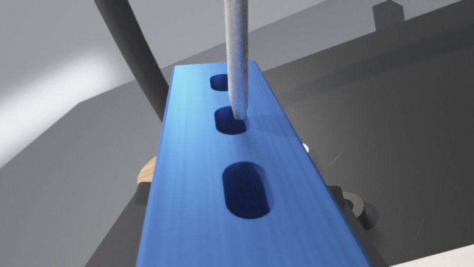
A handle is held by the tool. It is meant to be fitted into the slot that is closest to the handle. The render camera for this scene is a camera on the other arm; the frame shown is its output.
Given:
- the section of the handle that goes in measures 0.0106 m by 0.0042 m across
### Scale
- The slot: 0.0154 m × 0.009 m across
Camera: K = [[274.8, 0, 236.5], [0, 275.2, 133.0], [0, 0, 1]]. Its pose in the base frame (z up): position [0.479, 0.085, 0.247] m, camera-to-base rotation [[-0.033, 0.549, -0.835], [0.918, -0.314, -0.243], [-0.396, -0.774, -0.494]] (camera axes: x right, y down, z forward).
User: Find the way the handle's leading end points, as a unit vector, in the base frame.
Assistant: [0.00, -0.37, -0.93]
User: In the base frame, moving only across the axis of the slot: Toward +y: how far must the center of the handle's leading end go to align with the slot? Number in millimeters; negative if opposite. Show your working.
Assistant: Move to the right ≈ -1.9 mm, along [-0.06, 0.93, -0.37]
Move further from the camera ≈ 1.2 mm, along [-1.00, -0.05, 0.02]
y: -1.9 × 0.93 + 1.2 × -0.05 = -1.8 mm
Answer: -1.8
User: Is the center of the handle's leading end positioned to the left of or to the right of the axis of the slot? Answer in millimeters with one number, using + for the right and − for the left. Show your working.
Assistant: Leading end at [238, 113], slot at [231, 119]
Gap along the axis ≈ 2.3 mm
Pushed straight in, it lands at [238, 121]
Its miss has a component of 7.2 px to the right
Scale that way ≈ 3.74 px/mm
Offset = 7.2 / 3.74 = 1.9 mm
Answer: +1.9
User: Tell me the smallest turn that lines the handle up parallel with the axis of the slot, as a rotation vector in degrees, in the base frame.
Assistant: [0, 0, 0]
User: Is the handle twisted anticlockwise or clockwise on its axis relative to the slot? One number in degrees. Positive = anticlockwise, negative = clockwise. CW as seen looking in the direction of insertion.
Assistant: 0
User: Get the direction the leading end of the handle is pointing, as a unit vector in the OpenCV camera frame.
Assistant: [0.03, 0.84, 0.55]
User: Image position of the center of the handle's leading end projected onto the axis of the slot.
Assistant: [231, 111]
